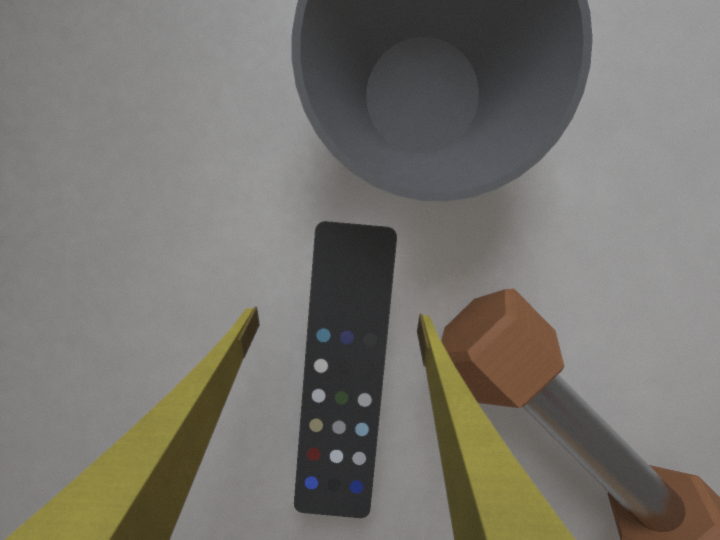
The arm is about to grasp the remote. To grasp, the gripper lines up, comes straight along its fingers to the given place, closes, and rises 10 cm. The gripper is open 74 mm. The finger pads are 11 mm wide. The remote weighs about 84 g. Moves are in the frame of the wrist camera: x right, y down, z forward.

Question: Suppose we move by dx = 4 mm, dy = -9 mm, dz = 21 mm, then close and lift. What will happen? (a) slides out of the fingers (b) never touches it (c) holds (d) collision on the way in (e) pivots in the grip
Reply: c

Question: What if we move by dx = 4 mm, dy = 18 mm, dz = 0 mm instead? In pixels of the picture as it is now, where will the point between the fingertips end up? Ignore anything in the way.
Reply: (347, 357)

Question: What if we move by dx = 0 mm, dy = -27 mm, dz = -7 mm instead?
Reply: (337, 261)

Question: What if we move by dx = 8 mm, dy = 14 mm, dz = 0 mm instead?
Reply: (355, 349)

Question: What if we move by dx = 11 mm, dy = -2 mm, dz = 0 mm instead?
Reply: (362, 315)

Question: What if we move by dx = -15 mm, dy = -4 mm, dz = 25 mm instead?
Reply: (313, 305)
